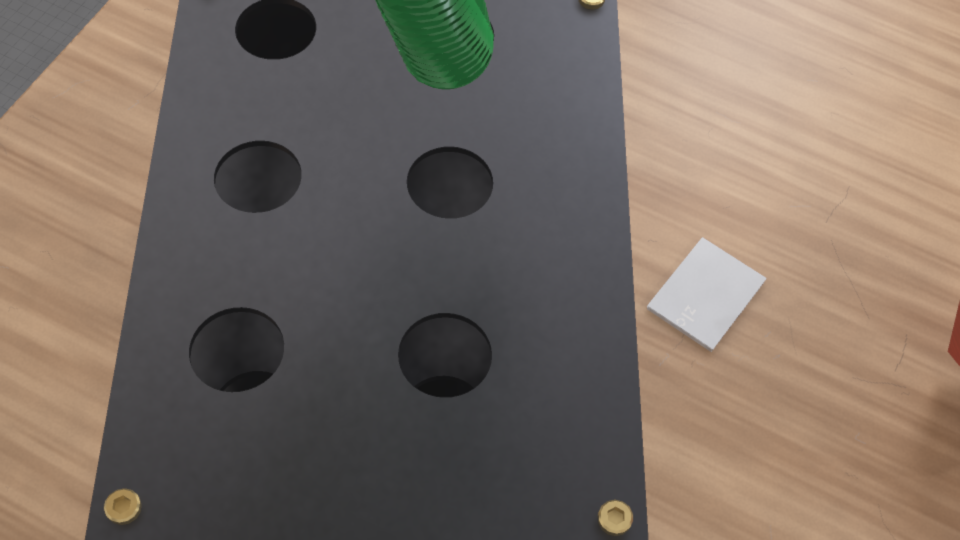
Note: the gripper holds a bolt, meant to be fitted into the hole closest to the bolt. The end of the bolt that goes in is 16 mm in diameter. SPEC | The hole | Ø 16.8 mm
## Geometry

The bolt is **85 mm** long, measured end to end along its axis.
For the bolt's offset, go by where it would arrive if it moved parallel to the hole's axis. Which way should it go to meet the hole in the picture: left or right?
Right
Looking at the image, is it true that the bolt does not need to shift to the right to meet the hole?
No
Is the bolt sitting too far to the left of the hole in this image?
Yes
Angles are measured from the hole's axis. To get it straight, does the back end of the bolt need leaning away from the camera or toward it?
Away from the camera
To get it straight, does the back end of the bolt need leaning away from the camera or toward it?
Away from the camera
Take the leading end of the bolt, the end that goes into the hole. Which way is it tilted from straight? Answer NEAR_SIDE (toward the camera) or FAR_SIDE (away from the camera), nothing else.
FAR_SIDE
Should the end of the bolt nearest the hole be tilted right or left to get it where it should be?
left
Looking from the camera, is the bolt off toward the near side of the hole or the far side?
Far side
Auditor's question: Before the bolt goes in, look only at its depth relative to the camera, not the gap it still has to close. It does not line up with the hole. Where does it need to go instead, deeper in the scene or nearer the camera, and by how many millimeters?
Nearer the camera, 3.1 mm
